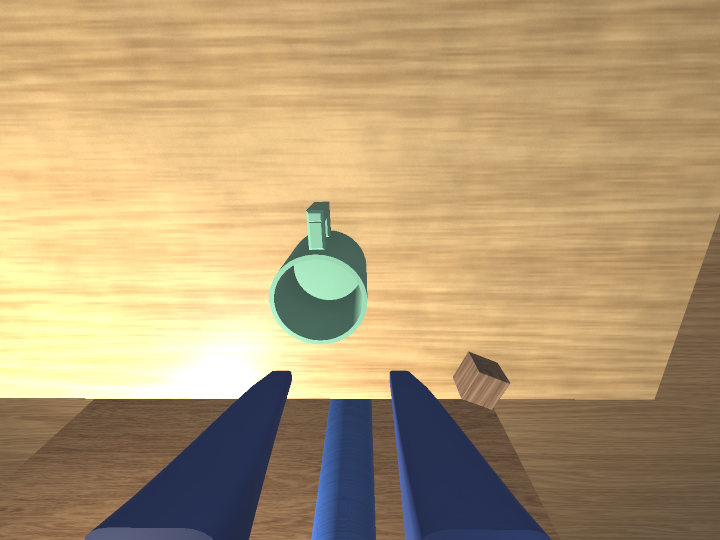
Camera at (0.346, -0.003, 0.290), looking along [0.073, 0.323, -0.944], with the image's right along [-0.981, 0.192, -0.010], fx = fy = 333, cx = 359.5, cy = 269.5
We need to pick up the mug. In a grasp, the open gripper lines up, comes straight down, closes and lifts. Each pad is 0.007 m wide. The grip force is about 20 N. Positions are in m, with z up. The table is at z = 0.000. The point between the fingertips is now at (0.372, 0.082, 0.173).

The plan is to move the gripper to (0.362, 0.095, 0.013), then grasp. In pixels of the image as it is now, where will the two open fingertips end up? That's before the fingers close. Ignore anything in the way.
(343, 272) and (389, 272)

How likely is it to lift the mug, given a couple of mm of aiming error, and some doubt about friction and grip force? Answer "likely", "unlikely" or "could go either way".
likely
